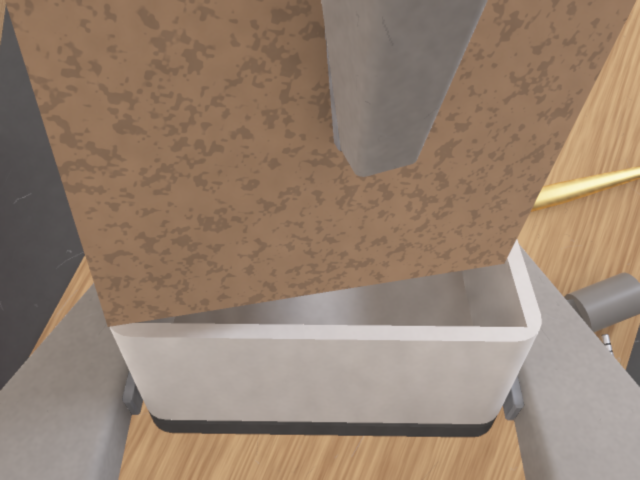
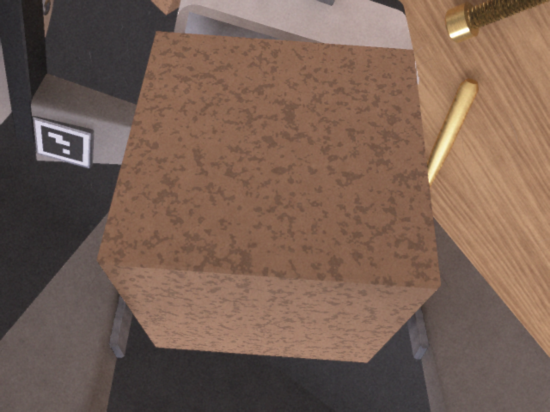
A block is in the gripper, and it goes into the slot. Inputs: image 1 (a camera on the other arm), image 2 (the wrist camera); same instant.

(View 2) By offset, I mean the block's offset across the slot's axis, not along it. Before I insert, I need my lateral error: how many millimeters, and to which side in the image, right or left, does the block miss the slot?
2 mm, right
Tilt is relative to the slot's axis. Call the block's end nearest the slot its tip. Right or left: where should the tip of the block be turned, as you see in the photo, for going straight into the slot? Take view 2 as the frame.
left
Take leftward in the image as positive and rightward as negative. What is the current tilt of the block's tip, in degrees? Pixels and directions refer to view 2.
-2°
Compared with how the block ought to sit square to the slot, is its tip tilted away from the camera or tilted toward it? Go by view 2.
Toward it
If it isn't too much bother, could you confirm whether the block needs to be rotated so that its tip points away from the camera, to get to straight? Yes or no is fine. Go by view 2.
Yes
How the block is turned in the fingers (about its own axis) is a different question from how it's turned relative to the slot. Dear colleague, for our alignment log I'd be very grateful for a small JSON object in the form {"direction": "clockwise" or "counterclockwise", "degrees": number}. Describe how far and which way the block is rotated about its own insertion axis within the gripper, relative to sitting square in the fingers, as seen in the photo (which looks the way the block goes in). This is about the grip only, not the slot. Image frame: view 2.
{"direction": "clockwise", "degrees": 2}
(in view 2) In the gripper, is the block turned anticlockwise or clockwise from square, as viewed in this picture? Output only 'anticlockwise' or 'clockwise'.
clockwise
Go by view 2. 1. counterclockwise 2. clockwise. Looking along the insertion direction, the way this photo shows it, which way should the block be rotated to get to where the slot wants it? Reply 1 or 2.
2
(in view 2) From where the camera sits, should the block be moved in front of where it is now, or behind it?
behind
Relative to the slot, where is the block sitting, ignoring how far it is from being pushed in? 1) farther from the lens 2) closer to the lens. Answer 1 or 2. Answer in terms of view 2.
2
